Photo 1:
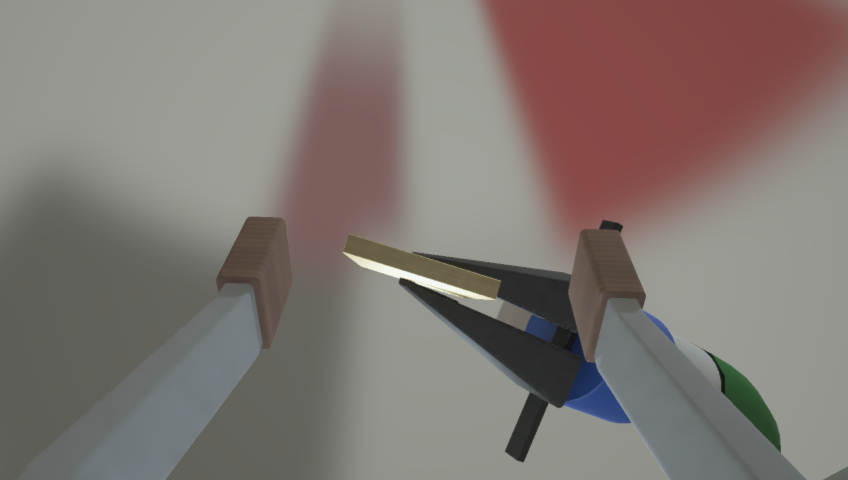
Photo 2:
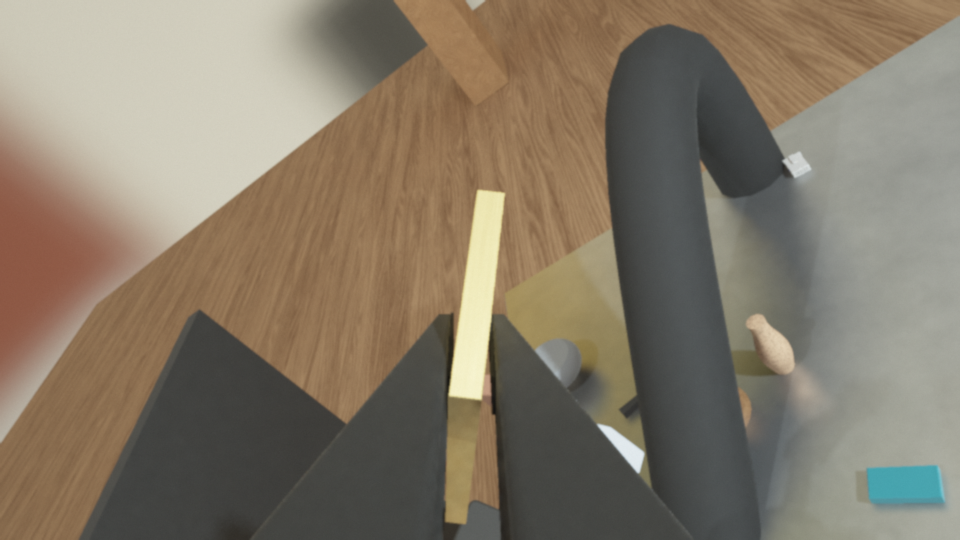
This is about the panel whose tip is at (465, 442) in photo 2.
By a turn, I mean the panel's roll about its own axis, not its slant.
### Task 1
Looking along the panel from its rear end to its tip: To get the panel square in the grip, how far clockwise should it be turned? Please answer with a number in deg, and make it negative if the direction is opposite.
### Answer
-7

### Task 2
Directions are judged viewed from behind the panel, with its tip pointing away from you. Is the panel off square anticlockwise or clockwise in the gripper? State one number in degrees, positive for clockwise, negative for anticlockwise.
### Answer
7

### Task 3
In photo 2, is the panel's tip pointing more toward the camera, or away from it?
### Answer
Away
